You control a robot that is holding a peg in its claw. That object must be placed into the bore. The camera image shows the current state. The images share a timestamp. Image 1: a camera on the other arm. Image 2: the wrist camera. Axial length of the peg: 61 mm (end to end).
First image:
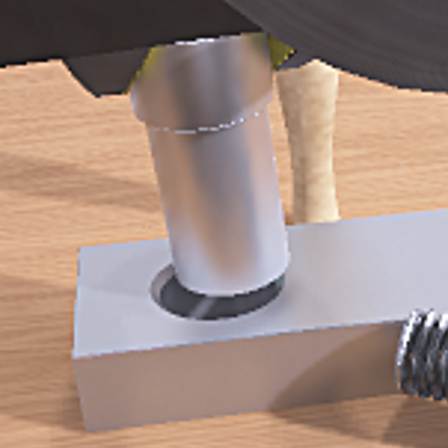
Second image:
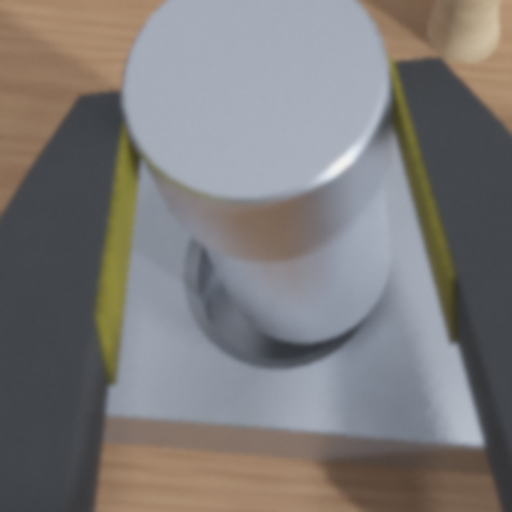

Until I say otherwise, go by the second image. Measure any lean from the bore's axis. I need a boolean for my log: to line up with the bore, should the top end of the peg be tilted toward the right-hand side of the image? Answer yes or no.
yes

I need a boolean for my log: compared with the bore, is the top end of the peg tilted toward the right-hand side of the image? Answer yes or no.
no

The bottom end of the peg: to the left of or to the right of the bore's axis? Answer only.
right

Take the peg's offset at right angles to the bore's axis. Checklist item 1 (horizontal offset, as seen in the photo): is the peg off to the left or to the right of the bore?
Right
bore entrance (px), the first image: (217, 283)
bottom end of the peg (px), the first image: (232, 264)
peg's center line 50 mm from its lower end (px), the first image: (198, 65)
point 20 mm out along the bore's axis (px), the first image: (208, 208)
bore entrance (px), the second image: (281, 267)
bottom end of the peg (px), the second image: (305, 255)
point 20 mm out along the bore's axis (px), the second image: (273, 221)
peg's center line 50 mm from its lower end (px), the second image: (265, 117)
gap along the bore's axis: 4.4 mm
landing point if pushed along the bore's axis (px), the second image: (306, 264)
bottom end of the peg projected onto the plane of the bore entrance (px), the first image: (234, 279)
